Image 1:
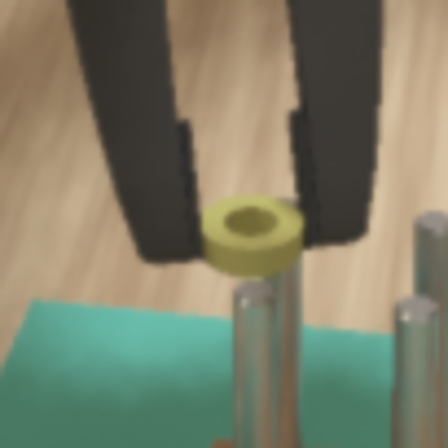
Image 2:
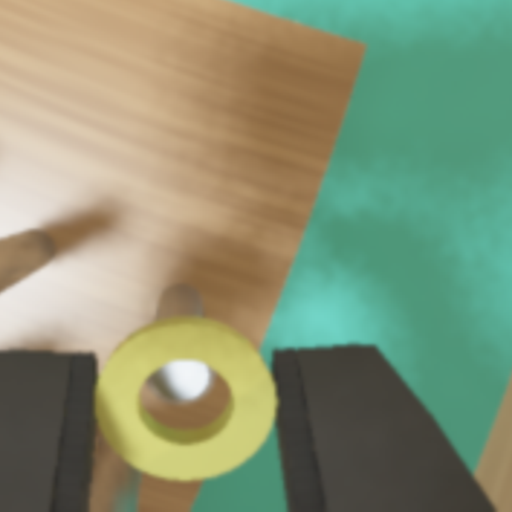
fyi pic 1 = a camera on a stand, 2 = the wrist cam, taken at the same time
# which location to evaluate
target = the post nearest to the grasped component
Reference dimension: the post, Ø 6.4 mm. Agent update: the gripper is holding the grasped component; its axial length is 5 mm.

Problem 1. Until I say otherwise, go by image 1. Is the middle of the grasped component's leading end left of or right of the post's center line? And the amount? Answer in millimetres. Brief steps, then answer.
Leading end at [251, 251], post at [254, 290]
Gap along the axis ≈ 6.3 mm
Pushed straight on, it lands at [251, 290]
Its miss has a component of 3.3 px left
Scale that way ≈ 7.16 px/mm
Offset = 3.3 / 7.16 = 0.5 mm
=> 0.5 mm left

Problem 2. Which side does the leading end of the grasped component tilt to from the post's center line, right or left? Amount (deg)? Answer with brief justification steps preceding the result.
Leading end at [251, 251]
10 mm back along its center line: [251, 189]
If it were straight, that would be at [250, 189]
The difference has a component of 0.3 px right
At about 7.29 px/mm, that's 0.3 / 7.29 = 0.0 mm
Its back end leans asin(0.0 / 10) = 0° that way
=> 0 deg

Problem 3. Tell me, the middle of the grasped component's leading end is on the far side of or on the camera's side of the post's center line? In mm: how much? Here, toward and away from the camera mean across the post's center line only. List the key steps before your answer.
Image 1: leading end at [251, 251], post at [254, 290]
Image 2: leading end at [185, 391], post at [179, 375]
Let g be the gap along the axis, d the offset away from image 1's camera, and s the offset to the right in image 1
s ≈ -0.5 mm
In image 1 it looks 5.3 mm out along the axis: 0.84 g + 0.54 d = 5.3
In image 2 it looks 1.4 mm out along the axis: 0.22 g + 0.96 d - 0.16 s = 1.4
Solving: g = 6.4 mm, d = -0.1 mm
=> 0.1 mm to the camera's side
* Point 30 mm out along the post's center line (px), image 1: [253, 101]
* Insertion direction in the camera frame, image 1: [0.01, 0.92, 0.39]
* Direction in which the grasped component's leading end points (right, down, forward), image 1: [0.00, 0.92, 0.39]
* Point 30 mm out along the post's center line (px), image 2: [179, 472]
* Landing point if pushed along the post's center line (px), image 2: [185, 376]
